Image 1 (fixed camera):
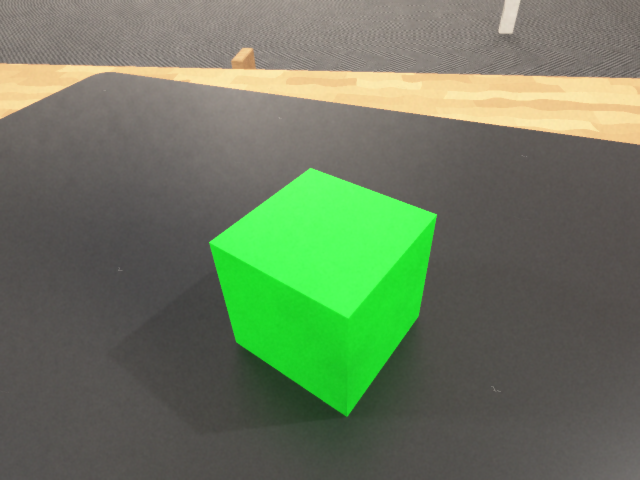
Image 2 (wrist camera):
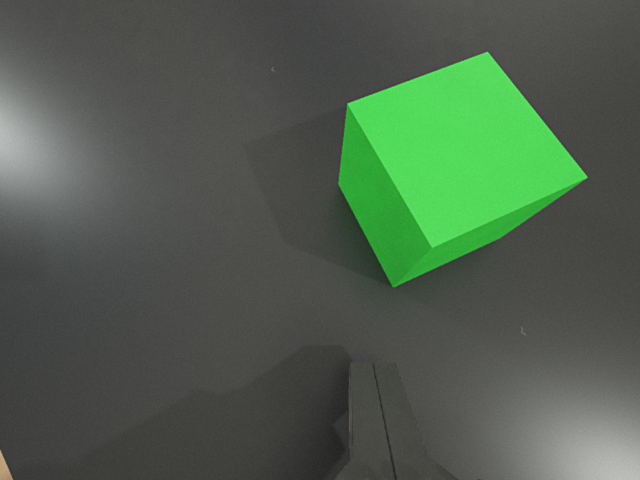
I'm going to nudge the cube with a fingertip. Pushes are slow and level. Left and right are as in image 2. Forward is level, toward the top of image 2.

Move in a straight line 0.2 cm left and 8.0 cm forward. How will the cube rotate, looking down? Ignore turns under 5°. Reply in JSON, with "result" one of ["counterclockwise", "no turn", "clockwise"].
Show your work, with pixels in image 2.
The push goes from (371, 381) to (357, 194).
In image 2, it goes mostly up.
The center of mass is at (435, 181). Projected to the push's height, it's at (425, 196).
The push's line passes left of the center of mass.
Pushing up, left of the center of mass, turns it clockwise.
Answer: {"result": "clockwise"}
